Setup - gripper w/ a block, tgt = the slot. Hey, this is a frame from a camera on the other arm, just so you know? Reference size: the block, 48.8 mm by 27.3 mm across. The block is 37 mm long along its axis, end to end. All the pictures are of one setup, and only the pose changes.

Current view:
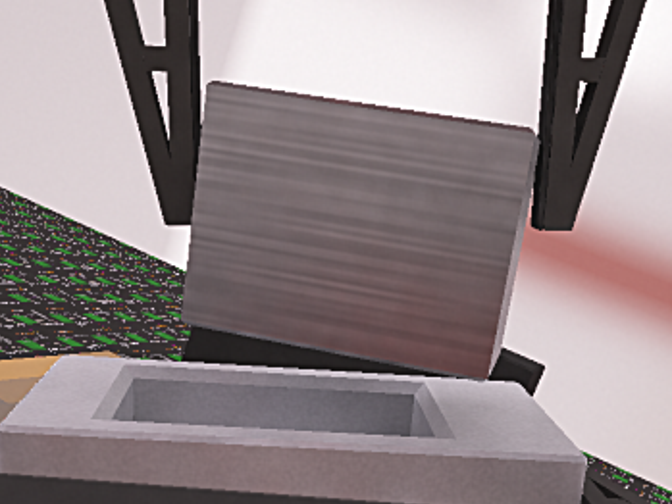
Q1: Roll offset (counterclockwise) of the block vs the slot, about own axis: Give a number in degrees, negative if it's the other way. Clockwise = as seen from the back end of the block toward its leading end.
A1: -17.2
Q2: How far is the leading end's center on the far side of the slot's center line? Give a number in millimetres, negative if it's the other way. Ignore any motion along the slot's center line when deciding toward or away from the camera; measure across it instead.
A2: 0
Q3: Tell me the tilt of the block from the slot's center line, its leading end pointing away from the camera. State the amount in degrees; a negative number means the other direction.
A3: -2.2
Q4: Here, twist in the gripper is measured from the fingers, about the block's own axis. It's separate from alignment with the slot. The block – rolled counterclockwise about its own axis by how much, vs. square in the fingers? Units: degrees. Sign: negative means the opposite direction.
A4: -16.9
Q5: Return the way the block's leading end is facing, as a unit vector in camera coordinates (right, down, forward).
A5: [-0.15, 0.95, 0.26]
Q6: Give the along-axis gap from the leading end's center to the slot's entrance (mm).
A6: 11 mm

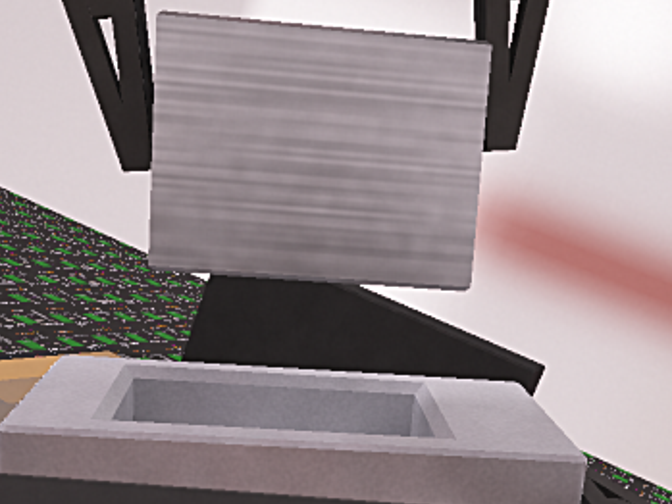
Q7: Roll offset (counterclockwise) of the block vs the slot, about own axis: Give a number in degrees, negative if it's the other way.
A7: 0.0
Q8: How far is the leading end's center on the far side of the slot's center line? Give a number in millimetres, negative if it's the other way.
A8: 2
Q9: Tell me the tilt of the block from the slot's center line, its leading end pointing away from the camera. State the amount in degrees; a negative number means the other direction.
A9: -7.9
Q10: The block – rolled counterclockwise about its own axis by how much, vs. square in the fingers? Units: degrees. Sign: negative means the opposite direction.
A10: 1.1
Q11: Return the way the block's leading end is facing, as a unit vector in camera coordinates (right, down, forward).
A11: [-0.07, 0.98, 0.16]
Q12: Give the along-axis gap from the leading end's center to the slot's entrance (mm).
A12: 20 mm

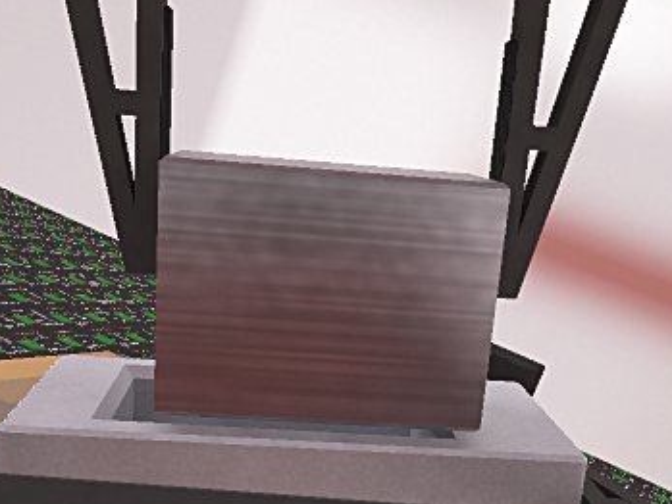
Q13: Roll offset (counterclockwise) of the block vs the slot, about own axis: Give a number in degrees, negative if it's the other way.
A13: 0.2
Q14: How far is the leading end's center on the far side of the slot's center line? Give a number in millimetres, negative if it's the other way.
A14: -6
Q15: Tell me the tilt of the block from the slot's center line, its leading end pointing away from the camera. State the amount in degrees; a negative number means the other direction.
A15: 0.0
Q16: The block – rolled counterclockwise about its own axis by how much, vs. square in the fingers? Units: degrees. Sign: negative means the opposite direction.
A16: 0.0
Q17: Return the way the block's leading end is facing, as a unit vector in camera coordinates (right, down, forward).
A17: [-0.08, 0.95, 0.30]
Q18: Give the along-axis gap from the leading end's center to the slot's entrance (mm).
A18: 2 mm

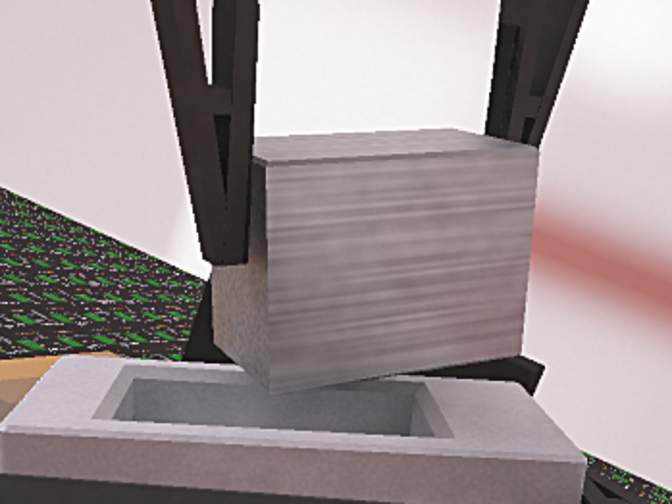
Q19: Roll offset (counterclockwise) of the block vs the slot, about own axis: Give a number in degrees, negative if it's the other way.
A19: 22.4
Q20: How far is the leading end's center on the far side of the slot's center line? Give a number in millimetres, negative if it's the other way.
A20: 15
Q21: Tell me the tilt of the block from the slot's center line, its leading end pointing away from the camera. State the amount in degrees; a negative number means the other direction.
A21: 6.5
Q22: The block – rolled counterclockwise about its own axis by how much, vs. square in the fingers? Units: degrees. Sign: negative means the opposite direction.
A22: -9.2
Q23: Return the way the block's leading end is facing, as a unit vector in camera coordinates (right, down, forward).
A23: [-0.02, 0.91, 0.40]
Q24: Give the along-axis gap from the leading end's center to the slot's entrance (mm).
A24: 6 mm

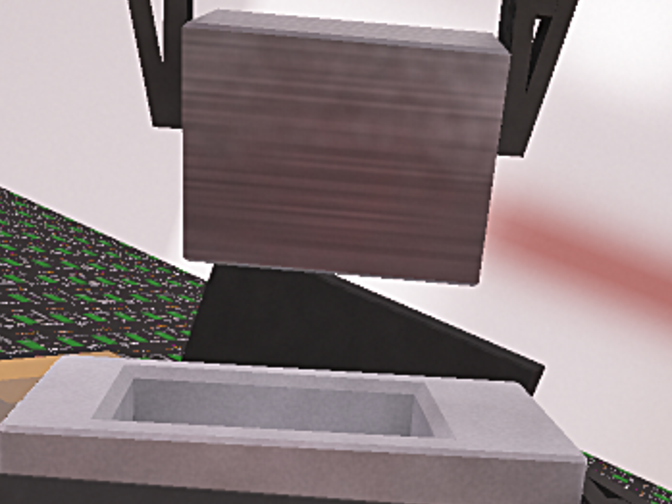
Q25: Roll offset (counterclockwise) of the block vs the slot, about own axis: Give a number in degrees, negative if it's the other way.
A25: -6.2
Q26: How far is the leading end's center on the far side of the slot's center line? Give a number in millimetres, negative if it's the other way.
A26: 15
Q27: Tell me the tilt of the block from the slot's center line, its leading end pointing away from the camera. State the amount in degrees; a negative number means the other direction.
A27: 10.0
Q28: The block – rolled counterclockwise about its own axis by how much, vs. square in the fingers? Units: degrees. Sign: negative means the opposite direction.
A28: -12.1
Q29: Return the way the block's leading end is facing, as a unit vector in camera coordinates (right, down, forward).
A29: [-0.08, 0.89, 0.46]
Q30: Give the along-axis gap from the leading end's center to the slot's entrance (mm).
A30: 23 mm

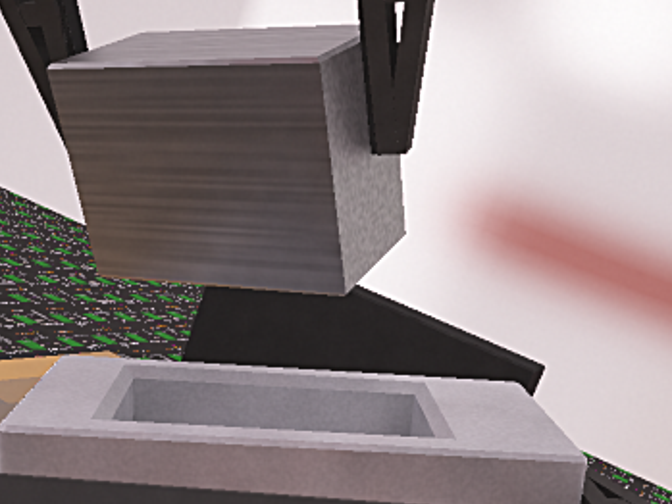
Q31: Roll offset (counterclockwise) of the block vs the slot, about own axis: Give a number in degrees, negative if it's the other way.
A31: -27.7
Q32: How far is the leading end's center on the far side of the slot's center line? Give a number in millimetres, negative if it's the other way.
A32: 19
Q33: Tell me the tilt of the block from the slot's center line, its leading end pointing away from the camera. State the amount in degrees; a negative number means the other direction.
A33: 12.9
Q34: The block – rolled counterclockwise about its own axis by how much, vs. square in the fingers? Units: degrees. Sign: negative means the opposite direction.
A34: -6.8
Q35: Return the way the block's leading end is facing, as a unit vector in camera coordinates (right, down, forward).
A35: [0.10, 0.85, 0.51]
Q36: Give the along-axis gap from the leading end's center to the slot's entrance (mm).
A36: 21 mm

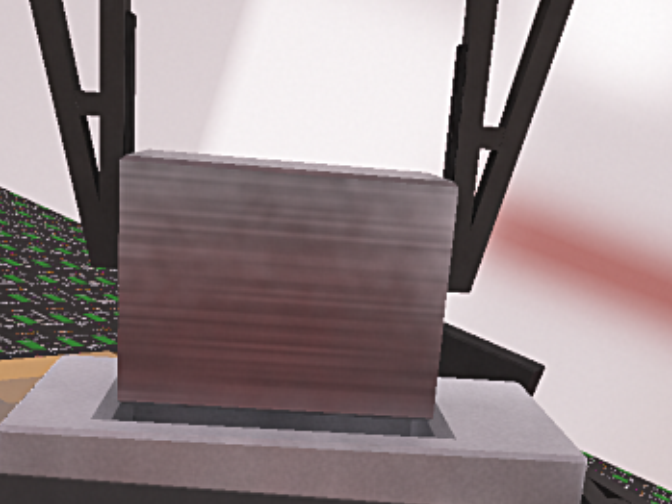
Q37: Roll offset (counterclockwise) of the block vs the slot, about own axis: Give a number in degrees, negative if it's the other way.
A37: 0.0
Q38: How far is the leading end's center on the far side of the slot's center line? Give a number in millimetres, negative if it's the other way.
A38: 0
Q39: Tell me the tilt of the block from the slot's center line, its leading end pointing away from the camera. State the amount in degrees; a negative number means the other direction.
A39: 0.0
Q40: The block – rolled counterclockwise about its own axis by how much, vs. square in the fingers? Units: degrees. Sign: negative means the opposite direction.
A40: 0.0
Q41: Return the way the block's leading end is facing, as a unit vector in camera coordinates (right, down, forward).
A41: [-0.08, 0.95, 0.30]
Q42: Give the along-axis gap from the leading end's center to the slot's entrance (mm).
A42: 1 mm

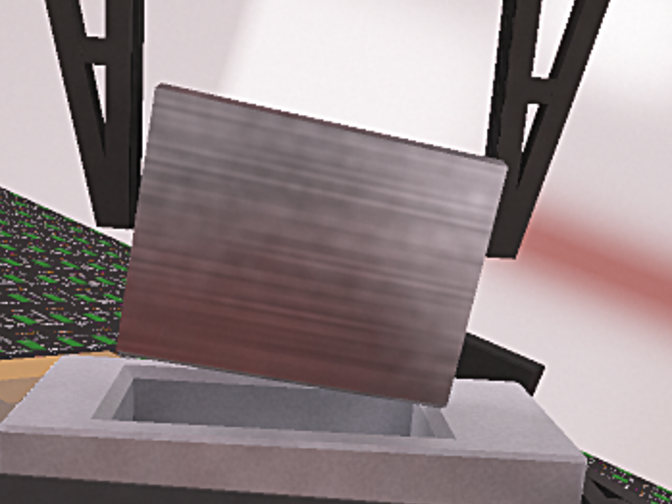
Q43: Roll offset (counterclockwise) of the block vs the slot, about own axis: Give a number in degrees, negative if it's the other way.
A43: 4.6
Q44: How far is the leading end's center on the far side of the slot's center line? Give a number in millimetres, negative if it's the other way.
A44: -8
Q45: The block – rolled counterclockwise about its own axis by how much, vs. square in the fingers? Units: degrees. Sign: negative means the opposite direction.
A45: 6.1
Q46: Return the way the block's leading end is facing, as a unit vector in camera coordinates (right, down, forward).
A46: [-0.21, 0.93, 0.29]
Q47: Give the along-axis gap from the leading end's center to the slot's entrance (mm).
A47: 9 mm
